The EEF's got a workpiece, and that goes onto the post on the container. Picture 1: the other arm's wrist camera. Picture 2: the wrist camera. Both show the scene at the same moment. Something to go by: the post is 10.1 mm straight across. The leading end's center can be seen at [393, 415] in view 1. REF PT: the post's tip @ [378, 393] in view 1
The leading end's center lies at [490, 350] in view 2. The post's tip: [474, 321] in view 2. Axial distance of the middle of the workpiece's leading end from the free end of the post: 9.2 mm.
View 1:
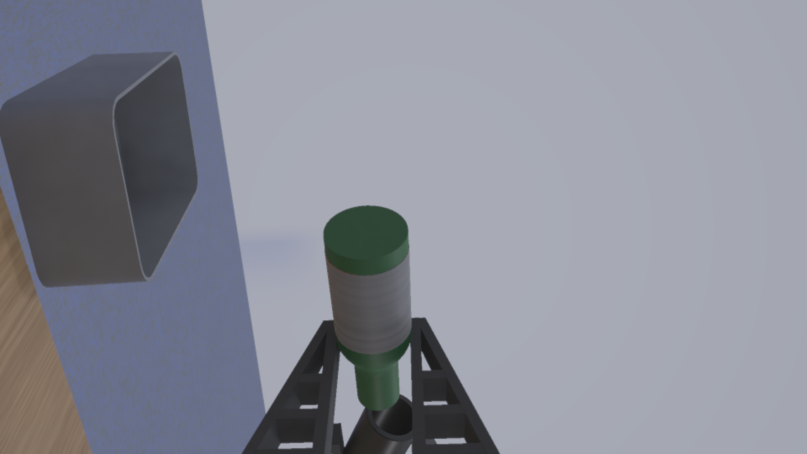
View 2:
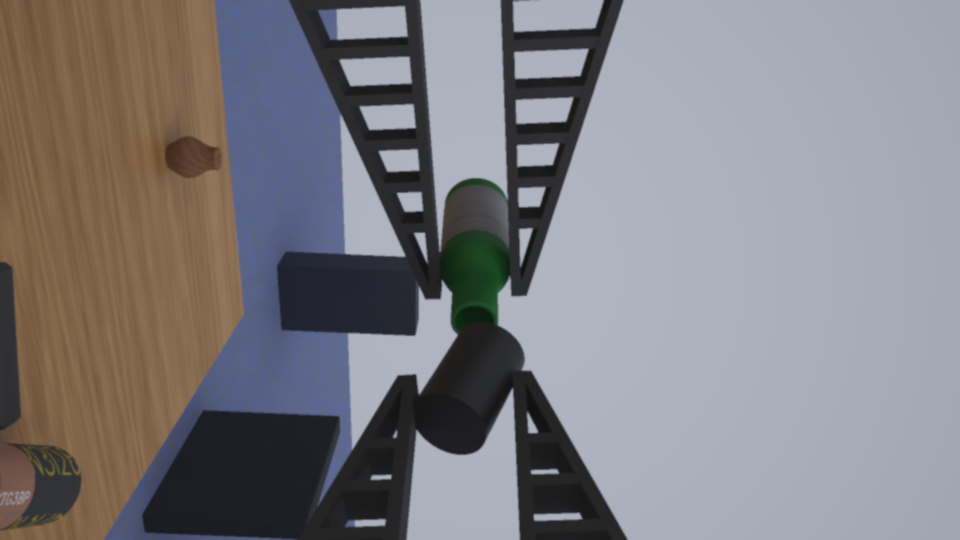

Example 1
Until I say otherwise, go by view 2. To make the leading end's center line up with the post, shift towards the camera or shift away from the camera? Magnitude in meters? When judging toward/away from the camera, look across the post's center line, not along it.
0.000 m

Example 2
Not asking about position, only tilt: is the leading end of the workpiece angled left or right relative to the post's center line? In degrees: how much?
right, 21°

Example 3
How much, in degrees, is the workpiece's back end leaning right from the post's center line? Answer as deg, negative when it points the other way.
-21
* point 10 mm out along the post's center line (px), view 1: [380, 418]
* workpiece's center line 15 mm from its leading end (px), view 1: [375, 448]
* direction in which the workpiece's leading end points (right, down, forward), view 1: [0.34, -0.74, -0.59]
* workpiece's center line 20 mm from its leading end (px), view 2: [452, 417]
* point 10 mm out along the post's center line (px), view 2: [474, 352]
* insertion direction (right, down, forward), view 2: [0.00, -0.55, 0.84]
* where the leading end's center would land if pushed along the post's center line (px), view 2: [490, 322]
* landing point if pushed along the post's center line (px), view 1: [392, 391]
